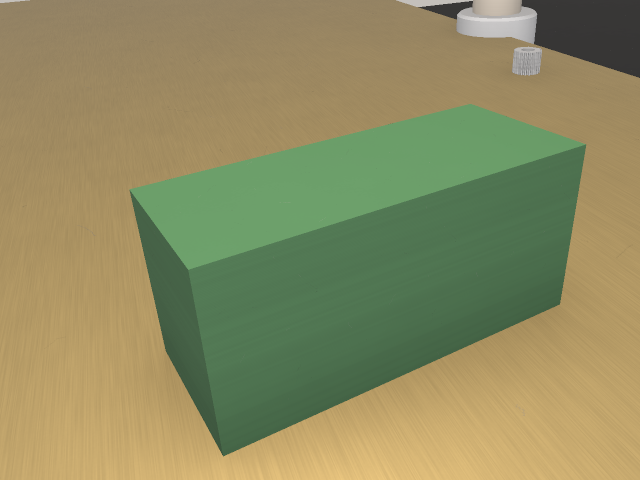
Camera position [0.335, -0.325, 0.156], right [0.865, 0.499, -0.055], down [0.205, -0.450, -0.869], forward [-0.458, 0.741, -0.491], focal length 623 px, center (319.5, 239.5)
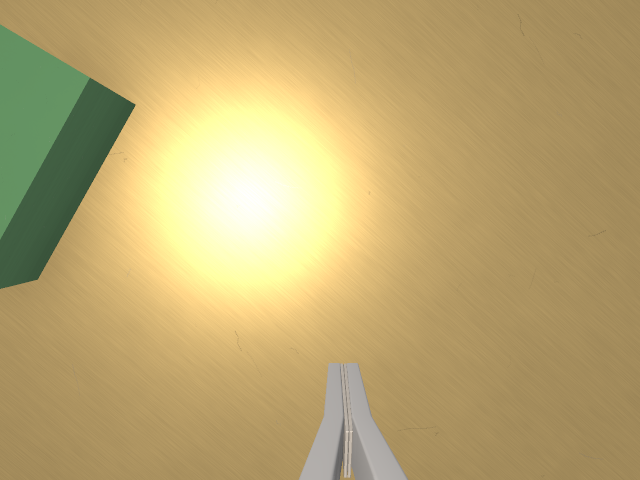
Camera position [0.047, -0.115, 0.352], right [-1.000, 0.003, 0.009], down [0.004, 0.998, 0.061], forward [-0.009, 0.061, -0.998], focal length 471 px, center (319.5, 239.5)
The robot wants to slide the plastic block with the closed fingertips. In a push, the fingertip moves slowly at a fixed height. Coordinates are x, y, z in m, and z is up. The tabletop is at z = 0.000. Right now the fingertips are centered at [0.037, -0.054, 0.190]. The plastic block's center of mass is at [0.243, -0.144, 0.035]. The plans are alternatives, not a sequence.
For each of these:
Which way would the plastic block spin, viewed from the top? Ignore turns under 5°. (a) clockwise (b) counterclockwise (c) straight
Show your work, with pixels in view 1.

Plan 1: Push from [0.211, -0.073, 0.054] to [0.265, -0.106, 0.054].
Center of mass: [366, 252]
Path: [371, 132] to [461, 176]
Looking along the push, its line passes 0.045 m left of the center of mass.
Pushing on the left turns it clockwise.
Answer: a

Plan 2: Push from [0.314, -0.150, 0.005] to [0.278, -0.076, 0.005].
Center of mass: [366, 252]
Path: [546, 379] to [503, 256]
Looking along the push, its line passes 0.061 m right of the center of mass.
Pushing on the right turns it counterclockwise.
Answer: b

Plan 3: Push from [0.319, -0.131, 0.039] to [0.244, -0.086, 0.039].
Center of mass: [366, 252]
Path: [587, 270] to [426, 183]
Looking along the push, its line passes 0.051 m right of the center of mass.
Pushing on the right turns it counterclockwise.
Answer: b

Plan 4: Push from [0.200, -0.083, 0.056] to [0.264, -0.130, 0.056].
Center of mass: [366, 252]
Path: [341, 132] to [434, 196]
Looking along the push, its line passes 0.024 m left of the center of mass.
Pushing on the left turns it clockwise.
Answer: a

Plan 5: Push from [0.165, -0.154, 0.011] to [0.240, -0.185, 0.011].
Center of mass: [366, 252]
Path: [198, 272] to [308, 363]
Looking along the push, its line passes 0.039 m right of the center of mass.
Pushing on the right turns it counterclockwise.
Answer: b
